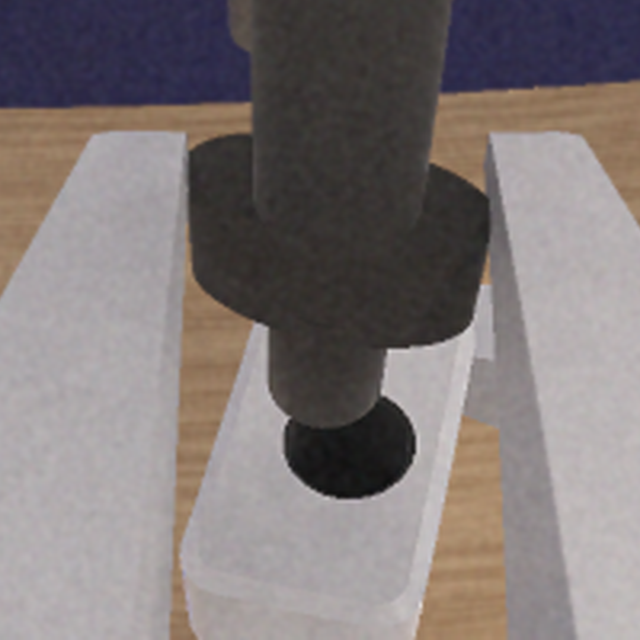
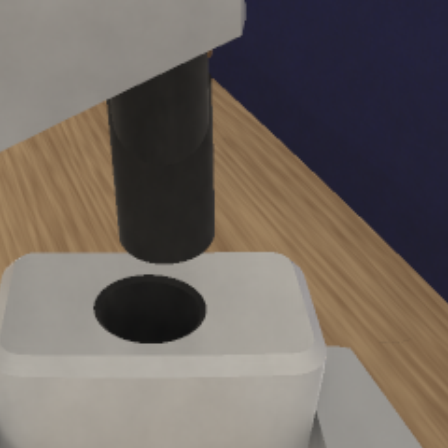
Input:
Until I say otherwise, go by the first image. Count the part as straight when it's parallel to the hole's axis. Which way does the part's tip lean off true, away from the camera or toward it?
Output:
Away

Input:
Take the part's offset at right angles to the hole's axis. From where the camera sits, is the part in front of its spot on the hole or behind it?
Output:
behind

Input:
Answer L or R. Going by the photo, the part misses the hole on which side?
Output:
L

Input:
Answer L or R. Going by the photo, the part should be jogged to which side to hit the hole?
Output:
R
